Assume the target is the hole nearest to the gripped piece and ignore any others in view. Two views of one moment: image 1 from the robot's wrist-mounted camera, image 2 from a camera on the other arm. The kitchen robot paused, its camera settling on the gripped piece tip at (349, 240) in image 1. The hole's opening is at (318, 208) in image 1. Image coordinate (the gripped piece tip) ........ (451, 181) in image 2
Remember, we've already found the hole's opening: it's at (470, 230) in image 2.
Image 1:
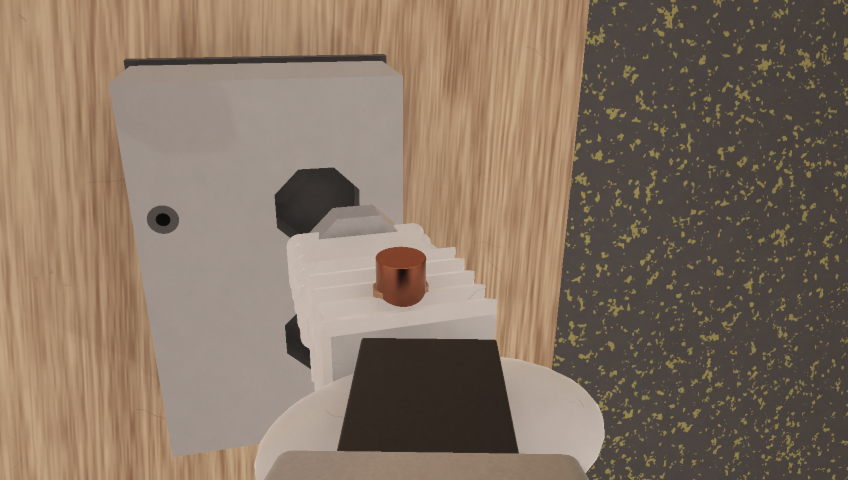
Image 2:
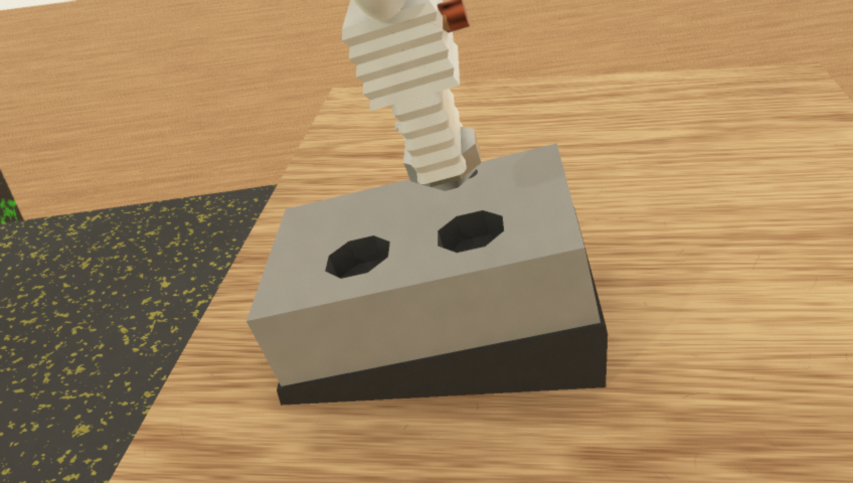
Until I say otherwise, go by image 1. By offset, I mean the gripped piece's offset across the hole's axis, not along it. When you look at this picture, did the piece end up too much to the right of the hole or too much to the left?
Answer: right
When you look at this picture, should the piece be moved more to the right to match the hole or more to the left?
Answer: left
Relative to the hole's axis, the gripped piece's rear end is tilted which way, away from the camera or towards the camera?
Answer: away
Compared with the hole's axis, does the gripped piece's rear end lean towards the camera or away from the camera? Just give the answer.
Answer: away
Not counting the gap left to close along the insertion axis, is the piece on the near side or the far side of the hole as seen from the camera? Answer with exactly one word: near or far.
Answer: far
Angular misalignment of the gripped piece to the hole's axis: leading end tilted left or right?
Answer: left
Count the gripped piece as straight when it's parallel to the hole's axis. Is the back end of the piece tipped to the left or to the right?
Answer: right
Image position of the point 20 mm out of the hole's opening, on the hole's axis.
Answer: (325, 232)
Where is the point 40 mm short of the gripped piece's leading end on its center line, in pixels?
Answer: (382, 313)
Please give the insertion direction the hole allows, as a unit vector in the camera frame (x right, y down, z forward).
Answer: [-0.24, -0.37, 0.90]
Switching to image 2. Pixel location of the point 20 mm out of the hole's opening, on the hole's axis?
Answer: (456, 185)
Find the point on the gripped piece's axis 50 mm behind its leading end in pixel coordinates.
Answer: (406, 50)
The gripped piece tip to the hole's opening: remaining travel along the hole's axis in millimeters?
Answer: 25.6 mm
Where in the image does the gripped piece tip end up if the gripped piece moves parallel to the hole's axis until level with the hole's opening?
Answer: (469, 239)
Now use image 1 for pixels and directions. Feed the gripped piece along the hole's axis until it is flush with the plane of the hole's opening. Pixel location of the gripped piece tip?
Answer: (338, 208)
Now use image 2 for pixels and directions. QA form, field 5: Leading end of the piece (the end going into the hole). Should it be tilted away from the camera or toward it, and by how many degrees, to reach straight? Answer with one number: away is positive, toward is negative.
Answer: -2°
